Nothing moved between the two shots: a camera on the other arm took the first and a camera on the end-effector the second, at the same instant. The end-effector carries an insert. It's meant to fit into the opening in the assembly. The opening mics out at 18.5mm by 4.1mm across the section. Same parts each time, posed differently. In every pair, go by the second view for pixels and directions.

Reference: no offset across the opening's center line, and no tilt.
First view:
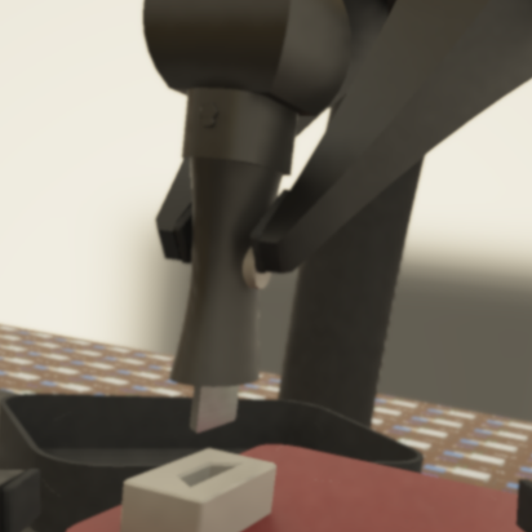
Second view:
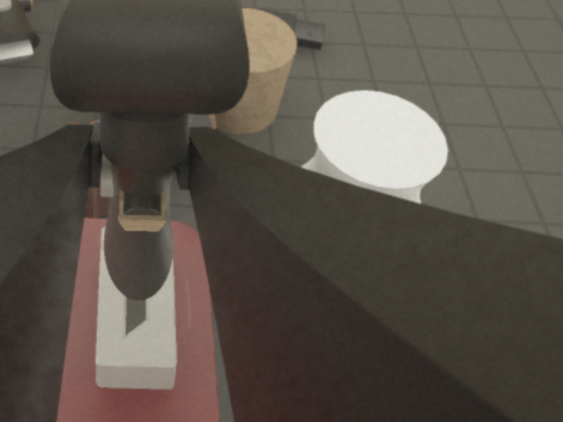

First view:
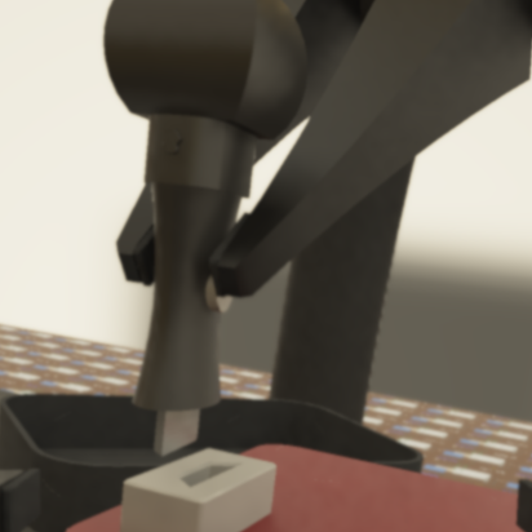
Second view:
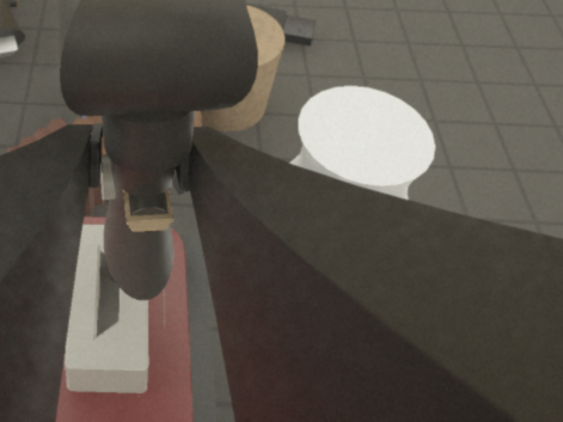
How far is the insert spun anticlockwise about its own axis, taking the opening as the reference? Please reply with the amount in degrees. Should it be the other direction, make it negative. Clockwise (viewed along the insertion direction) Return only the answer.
5

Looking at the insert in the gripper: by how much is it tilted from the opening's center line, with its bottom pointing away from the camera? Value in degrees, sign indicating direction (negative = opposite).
0

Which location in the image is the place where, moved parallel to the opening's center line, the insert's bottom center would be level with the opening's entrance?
(136, 278)

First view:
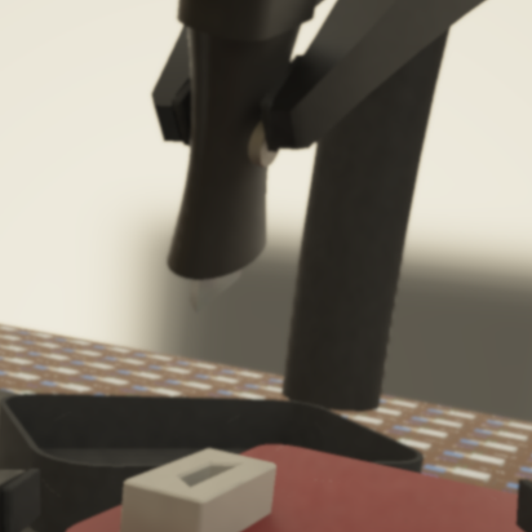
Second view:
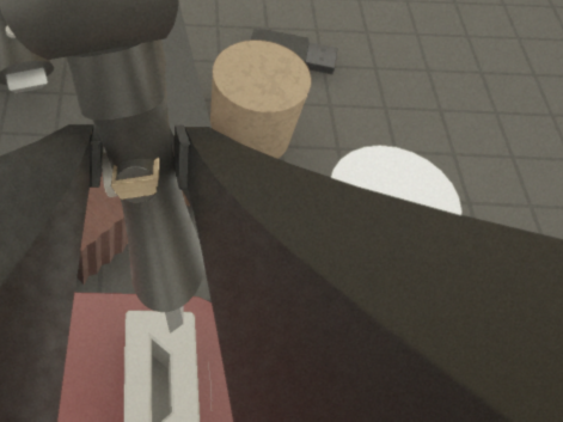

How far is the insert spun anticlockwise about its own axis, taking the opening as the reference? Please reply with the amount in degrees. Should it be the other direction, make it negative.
0

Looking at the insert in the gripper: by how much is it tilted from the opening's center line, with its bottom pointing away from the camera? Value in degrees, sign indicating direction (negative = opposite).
-23

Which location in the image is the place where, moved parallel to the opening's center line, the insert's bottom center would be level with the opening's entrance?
(167, 372)

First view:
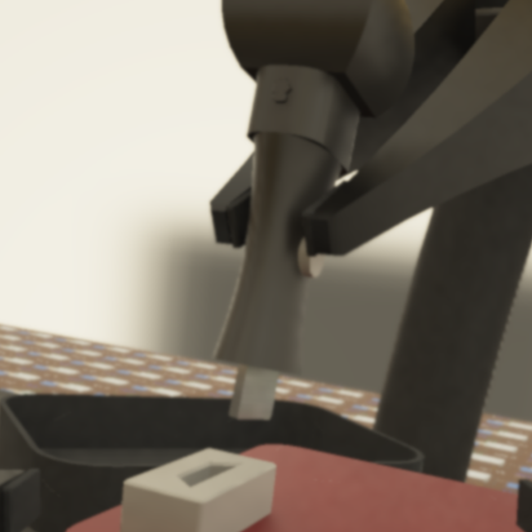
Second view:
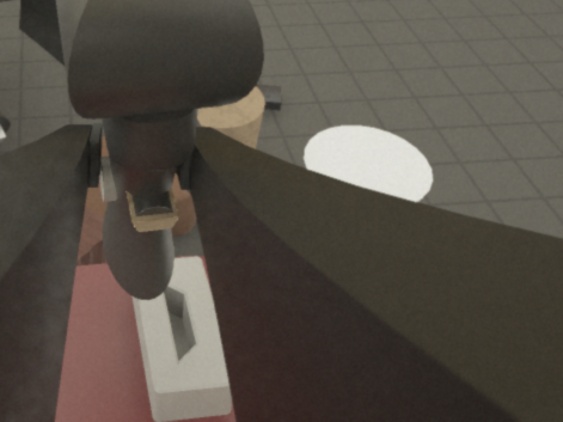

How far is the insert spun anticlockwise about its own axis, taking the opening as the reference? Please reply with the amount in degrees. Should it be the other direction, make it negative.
1

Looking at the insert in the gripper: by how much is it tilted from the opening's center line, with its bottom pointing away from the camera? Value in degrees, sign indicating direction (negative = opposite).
9

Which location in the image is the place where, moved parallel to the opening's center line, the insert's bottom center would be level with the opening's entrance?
(135, 307)

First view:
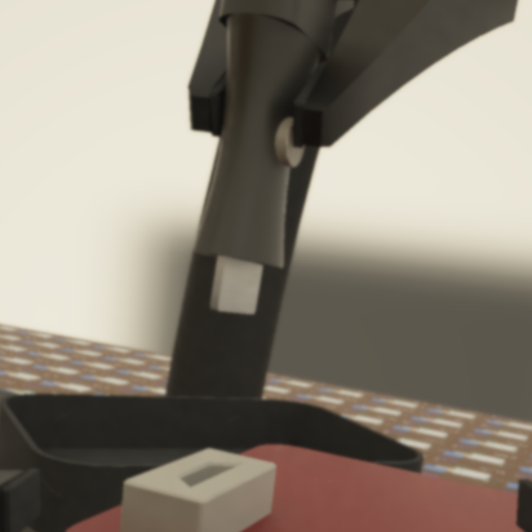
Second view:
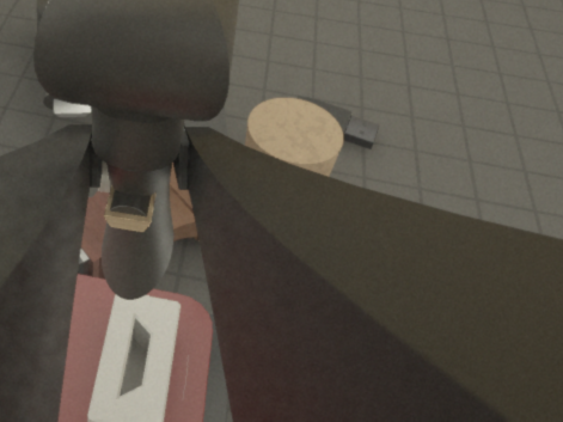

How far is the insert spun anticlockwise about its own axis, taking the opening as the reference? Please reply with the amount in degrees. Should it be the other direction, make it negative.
0

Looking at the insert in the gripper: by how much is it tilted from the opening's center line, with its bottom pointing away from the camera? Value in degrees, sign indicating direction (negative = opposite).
4

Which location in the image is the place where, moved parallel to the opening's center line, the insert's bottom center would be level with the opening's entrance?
(128, 347)
